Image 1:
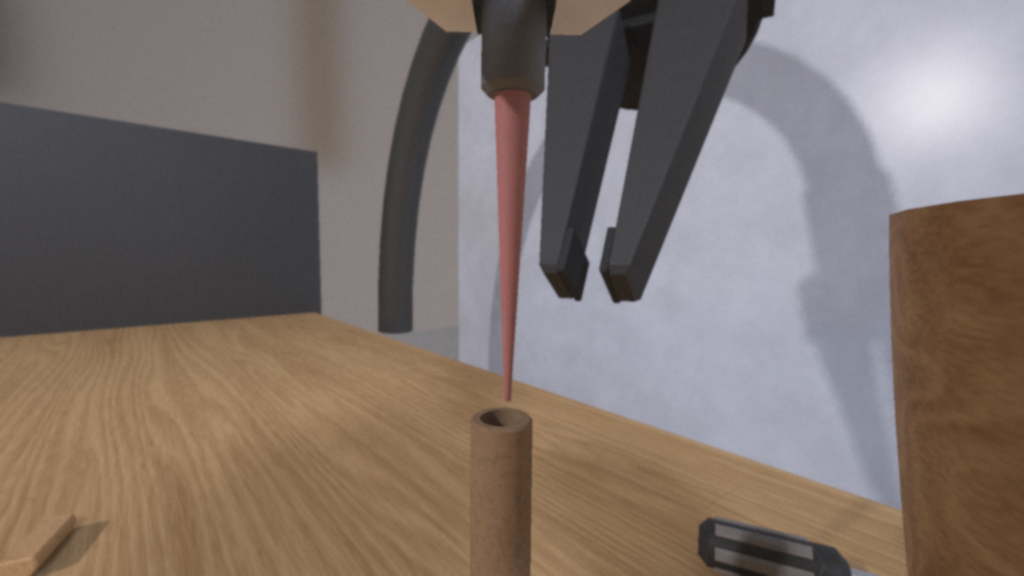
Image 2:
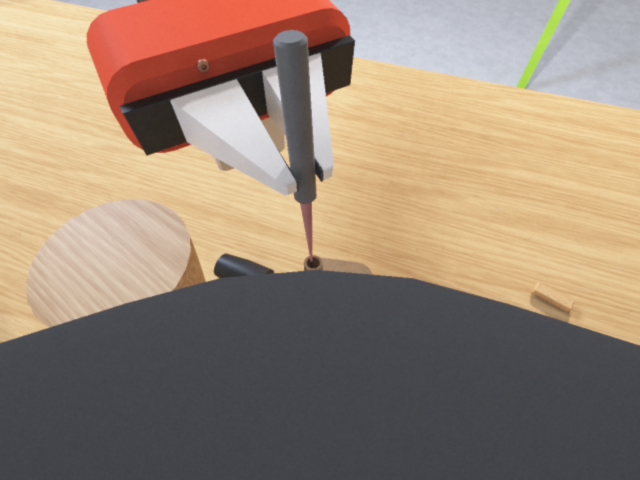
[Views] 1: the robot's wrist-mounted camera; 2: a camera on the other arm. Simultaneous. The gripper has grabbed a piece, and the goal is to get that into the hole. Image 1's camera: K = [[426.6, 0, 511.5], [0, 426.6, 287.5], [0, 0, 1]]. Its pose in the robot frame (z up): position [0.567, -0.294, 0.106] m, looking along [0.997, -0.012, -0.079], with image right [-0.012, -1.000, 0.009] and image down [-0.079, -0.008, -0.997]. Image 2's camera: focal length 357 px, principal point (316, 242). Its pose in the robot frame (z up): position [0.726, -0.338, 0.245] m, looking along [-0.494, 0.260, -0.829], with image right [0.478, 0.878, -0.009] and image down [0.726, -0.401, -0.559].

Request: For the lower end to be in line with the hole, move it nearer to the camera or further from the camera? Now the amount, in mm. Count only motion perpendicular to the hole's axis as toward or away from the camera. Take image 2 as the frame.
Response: Further, 0.4 mm
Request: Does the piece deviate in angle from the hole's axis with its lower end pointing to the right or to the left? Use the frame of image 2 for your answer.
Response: Right
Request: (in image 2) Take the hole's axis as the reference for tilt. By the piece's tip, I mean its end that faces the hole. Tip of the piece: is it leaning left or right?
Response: Right.
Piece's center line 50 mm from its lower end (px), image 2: (305, 195)
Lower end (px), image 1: (507, 400)
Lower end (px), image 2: (311, 260)
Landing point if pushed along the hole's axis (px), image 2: (311, 263)
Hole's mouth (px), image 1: (501, 417)
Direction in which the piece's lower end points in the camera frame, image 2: [0.04, 0.59, 0.80]
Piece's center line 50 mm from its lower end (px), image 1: (512, 87)
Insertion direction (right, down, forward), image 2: [0.01, 0.56, 0.83]
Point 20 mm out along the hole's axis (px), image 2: (312, 242)
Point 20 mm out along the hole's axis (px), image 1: (502, 300)
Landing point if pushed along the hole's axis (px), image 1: (507, 417)
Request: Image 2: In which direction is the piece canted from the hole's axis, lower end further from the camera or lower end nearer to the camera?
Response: Nearer
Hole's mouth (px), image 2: (313, 262)
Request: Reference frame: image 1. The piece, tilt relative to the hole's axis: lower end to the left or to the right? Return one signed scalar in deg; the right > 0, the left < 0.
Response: 0
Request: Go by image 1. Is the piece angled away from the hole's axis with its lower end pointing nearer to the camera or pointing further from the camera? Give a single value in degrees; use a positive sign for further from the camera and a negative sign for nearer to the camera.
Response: 3
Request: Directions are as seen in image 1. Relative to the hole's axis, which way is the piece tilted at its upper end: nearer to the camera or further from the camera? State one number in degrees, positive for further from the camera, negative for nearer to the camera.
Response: -3
